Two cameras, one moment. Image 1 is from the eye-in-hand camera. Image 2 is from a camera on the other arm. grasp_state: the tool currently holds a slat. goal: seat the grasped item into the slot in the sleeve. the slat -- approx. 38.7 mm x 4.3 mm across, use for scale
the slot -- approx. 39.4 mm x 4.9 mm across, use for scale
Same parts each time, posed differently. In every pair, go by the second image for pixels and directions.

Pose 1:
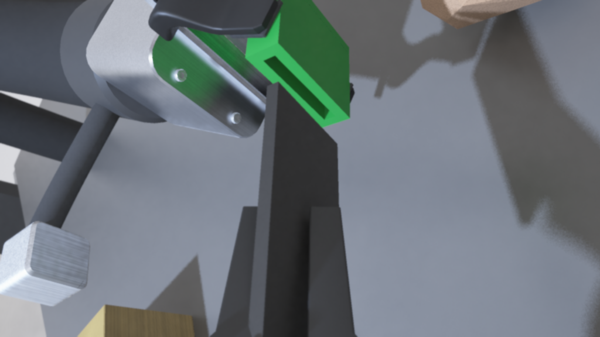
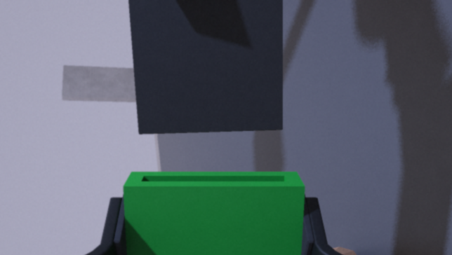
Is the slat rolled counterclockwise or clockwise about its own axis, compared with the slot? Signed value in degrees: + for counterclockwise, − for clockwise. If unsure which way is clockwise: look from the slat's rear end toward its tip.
-2
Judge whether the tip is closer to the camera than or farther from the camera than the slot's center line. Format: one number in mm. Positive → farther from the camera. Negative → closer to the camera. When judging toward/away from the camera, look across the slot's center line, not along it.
2.5
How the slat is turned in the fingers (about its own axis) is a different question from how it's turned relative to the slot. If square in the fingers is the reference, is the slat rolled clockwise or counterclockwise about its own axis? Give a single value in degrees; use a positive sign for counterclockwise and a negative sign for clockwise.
30
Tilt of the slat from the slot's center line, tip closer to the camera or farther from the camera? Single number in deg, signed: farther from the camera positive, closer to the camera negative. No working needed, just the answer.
-3
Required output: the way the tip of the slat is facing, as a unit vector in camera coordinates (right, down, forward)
[0.04, 0.97, 0.24]

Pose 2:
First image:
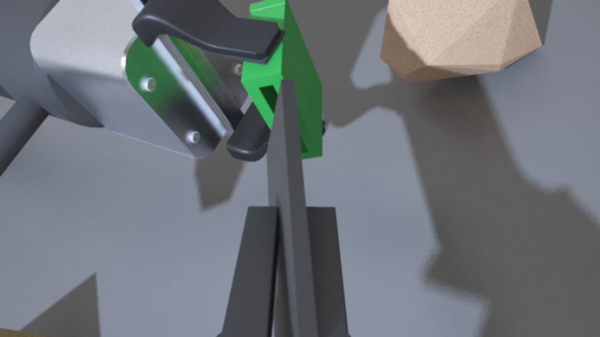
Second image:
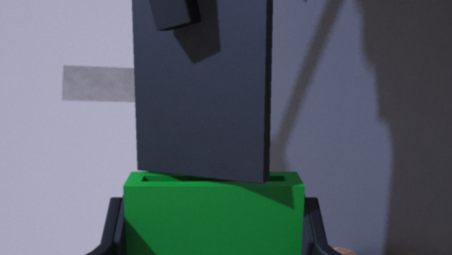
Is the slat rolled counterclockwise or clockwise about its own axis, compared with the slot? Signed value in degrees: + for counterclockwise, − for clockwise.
-28
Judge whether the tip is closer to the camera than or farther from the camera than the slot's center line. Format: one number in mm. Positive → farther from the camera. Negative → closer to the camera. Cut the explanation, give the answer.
-1.0
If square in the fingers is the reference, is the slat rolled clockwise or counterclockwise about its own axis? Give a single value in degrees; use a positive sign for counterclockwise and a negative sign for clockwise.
-12
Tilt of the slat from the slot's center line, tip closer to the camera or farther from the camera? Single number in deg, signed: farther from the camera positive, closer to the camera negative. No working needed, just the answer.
-6
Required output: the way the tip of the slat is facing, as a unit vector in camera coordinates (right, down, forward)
[0.00, 0.98, 0.19]

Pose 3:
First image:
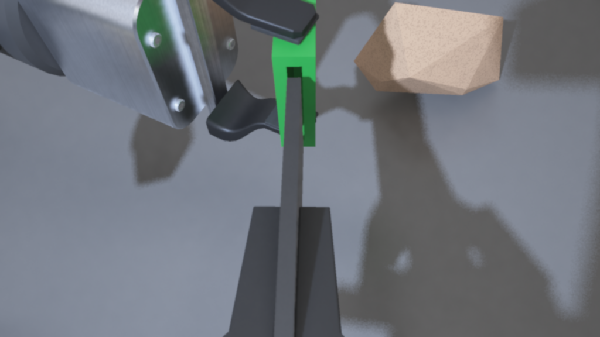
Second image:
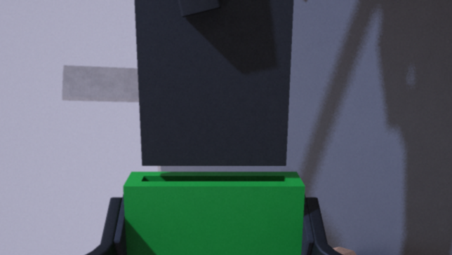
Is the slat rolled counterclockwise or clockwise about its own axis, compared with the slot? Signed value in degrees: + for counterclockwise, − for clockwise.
0
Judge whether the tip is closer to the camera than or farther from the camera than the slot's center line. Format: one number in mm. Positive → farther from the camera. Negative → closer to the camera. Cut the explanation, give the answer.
0.0
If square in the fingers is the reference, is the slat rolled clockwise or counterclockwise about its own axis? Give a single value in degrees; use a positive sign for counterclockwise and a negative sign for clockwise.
0
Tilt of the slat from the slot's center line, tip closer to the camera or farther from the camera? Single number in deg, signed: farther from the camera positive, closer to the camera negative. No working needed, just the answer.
0
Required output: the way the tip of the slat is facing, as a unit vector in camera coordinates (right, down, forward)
[0.00, 0.96, 0.29]

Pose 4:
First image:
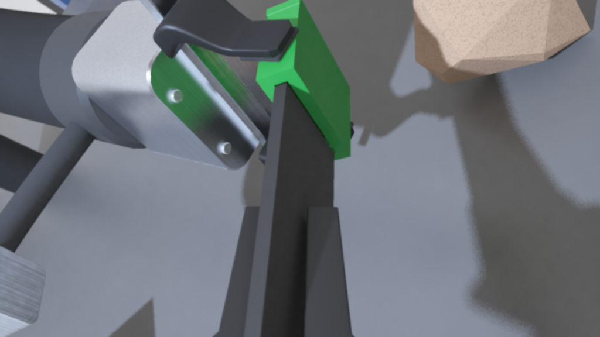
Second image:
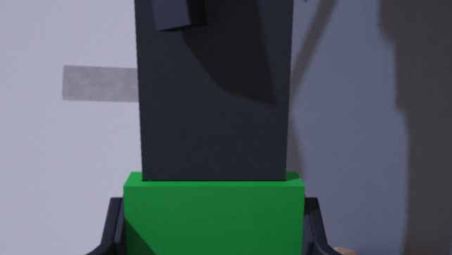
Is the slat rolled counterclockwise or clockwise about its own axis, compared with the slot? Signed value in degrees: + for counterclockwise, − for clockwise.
0
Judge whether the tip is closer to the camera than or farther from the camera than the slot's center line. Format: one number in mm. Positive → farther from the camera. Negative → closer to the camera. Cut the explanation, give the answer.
-0.2
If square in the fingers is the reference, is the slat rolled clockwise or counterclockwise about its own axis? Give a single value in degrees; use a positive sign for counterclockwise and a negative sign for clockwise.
25
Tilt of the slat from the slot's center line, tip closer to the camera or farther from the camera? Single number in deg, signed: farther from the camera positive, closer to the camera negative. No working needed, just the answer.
0
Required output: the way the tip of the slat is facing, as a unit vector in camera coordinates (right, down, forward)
[0.00, 0.96, 0.29]

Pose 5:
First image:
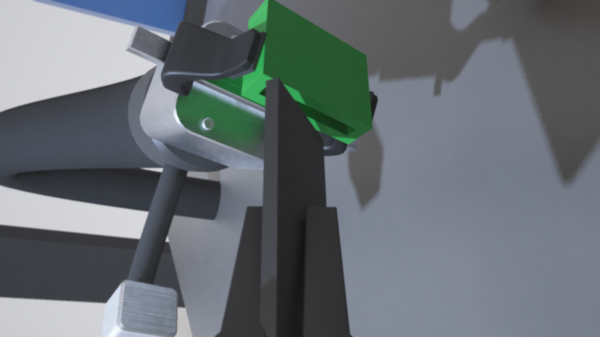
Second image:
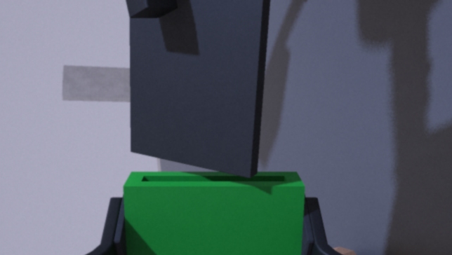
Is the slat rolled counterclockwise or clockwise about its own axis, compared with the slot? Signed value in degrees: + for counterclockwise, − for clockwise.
-30
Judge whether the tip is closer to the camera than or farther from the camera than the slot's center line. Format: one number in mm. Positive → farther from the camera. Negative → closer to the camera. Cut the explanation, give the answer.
1.7
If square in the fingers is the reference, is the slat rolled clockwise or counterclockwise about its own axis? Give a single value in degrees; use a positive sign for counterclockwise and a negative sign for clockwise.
21
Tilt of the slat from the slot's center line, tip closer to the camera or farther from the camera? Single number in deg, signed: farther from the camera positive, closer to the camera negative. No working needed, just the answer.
1
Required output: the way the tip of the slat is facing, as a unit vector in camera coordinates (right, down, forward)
[-0.04, 0.95, 0.30]

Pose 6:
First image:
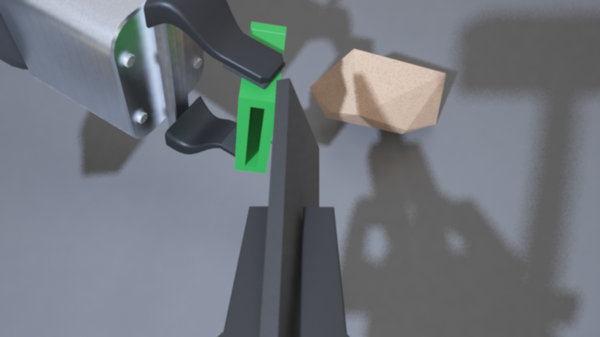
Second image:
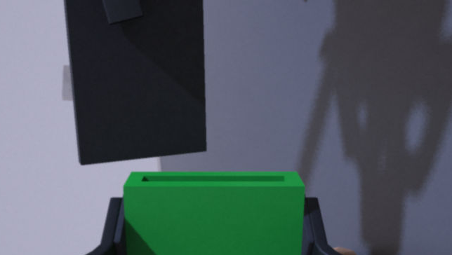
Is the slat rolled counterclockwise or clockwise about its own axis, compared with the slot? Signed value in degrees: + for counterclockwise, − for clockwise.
24
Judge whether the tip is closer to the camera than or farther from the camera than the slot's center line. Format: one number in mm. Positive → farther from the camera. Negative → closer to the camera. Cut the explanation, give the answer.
16.2
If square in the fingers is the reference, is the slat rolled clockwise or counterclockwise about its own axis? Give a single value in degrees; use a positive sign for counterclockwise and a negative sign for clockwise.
14
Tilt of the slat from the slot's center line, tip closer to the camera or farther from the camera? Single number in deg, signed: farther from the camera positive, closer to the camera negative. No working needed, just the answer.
-2
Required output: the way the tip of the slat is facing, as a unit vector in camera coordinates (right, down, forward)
[0.02, 0.97, 0.25]
